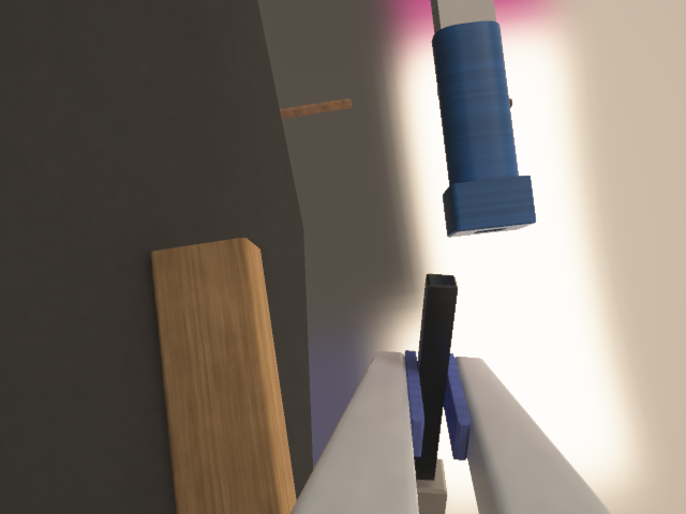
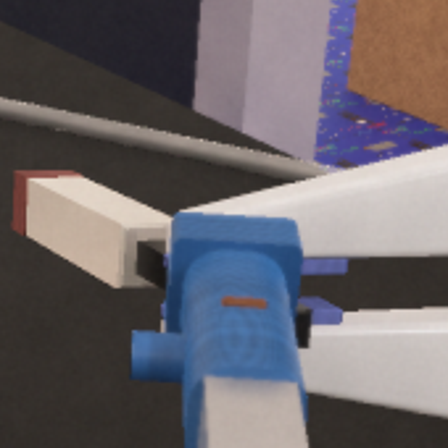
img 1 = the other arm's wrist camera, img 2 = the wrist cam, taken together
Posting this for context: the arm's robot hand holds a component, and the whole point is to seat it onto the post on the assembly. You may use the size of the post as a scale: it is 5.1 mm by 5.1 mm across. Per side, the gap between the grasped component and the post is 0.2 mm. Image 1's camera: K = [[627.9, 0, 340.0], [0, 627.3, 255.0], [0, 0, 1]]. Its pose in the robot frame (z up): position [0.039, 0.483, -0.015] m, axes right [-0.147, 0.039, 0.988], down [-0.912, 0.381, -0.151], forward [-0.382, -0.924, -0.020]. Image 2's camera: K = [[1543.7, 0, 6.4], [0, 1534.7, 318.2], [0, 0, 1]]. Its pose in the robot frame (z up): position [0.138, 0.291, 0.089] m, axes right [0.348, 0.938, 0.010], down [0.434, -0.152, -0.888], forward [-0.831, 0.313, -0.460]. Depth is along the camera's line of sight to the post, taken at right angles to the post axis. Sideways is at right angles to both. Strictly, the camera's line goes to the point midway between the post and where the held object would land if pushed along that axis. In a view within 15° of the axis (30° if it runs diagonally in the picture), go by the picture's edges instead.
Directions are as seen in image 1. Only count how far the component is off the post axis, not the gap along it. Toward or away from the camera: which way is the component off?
Away from the camera
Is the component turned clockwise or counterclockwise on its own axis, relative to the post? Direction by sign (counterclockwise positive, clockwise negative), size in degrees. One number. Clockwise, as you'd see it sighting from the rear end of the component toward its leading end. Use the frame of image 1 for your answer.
1.7
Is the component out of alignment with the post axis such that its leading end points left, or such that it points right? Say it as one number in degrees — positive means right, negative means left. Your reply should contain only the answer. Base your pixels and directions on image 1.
13.9
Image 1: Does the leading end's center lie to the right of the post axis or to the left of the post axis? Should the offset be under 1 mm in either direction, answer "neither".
right
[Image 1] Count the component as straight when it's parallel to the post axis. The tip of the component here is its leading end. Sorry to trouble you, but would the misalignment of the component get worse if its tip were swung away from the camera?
No
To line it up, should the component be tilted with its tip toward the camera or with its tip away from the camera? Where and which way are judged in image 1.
Tilt it 23.1° with its tip away from the camera.
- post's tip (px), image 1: (442, 279)
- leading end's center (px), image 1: (489, 230)
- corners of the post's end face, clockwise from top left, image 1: (426, 272), (455, 274), (458, 286), (428, 284)
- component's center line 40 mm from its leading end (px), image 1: (463, 24)
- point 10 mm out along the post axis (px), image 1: (448, 224)
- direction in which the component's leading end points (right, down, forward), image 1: [0.11, 0.99, -0.05]
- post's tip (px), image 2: (295, 330)
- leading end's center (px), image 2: (229, 270)
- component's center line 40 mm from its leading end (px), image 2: (246, 437)
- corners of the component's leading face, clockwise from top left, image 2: (172, 210), (298, 217), (284, 330), (163, 321)
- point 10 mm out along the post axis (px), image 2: (338, 353)
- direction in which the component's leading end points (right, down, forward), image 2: [0.09, -0.42, 0.90]
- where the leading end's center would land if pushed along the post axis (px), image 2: (210, 261)
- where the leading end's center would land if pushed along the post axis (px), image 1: (486, 255)
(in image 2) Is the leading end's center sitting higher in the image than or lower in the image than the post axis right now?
higher
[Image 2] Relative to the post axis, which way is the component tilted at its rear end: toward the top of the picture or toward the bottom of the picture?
down
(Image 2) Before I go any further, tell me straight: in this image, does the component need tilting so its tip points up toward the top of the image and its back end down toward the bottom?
No
